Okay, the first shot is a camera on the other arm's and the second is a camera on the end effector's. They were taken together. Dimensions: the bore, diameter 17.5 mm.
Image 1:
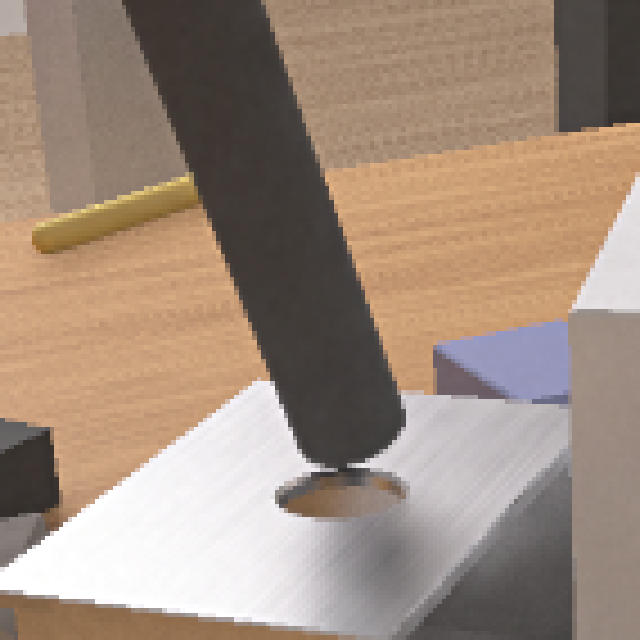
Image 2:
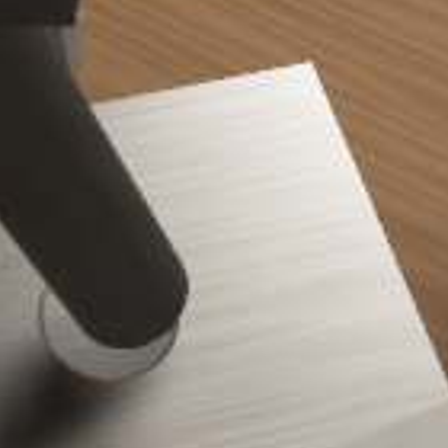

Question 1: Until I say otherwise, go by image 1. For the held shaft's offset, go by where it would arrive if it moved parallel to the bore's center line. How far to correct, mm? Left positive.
2.2 mm
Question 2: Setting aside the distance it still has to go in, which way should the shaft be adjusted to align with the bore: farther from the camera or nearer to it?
Nearer
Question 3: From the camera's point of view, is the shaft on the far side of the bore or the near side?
The far side
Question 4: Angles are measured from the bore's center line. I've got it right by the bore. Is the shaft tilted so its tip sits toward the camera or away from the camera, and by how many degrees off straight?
Tip away from the camera, 16°
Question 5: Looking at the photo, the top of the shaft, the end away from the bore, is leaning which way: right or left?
left
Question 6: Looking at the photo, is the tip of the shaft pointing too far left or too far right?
It's pointing too far right.
